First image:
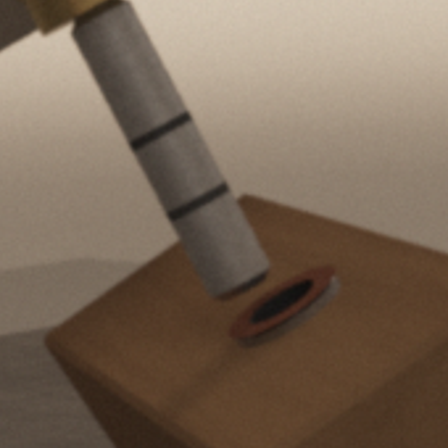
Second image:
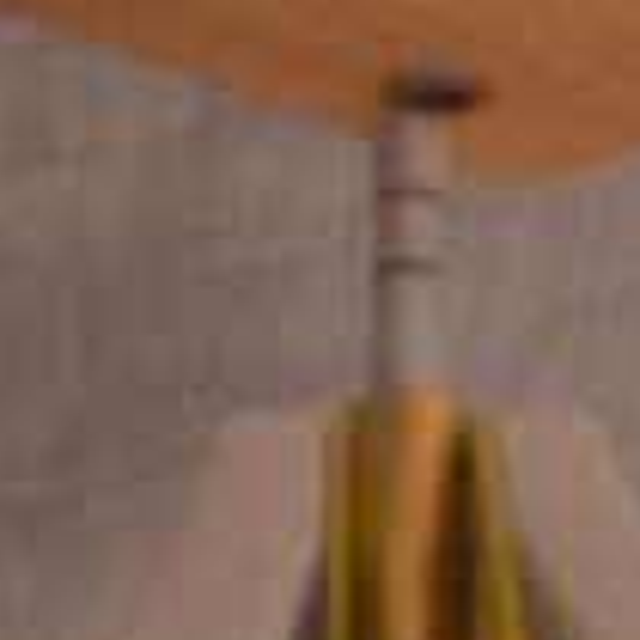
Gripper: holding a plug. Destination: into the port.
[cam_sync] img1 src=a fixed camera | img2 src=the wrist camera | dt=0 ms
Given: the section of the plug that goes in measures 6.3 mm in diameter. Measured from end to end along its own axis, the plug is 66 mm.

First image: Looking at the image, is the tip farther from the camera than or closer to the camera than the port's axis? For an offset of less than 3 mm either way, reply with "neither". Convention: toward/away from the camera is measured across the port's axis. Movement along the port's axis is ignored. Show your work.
The first image: tip at [244, 290], port at [281, 302]
The second image: tip at [407, 121], port at [437, 99]
Let g be the gap along the axis, d the offset away from the first image's camera, and s the offset to the right in the first image
s ≈ -2.2 mm
In the first image it looks 2.8 mm out along the axis: 0.97 g + 0.26 d = 2.8
In the second image it looks 2.0 mm out along the axis: 0.94 g - 0.3 d - 0.18 s = 2.0
Solving: g = 2.3 mm, d = 2.0 mm
=> neither
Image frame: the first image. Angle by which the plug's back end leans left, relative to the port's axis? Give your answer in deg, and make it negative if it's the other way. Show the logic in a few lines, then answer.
Tip at [244, 290]
30 mm back along its center line: [95, 8]
If it were straight, that would be at [70, 26]
The difference has a component of 30.6 px right
At about 11.01 px/mm, that's 30.6 / 11.01 = 2.8 mm
Its back end leans asin(2.8 / 30) = 5° that way, so its tip points left
=> -5
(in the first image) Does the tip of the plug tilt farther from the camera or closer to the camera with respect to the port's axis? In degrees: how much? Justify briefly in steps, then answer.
If it were straight, the plug would be seen about 76° from end-on
It's seen about 85° from end-on
Its back end leans 85 - 76 = 9° farther from the camera, so its tip points closer to the camera
=> Closer, 9°
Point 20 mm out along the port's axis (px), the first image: [166, 126]
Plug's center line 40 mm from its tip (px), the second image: [408, 525]
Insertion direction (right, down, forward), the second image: [0.00, -0.92, 0.38]
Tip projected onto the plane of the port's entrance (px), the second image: [407, 98]
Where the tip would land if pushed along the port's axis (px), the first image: [258, 310]
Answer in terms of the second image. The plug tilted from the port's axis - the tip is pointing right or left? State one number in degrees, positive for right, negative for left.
1
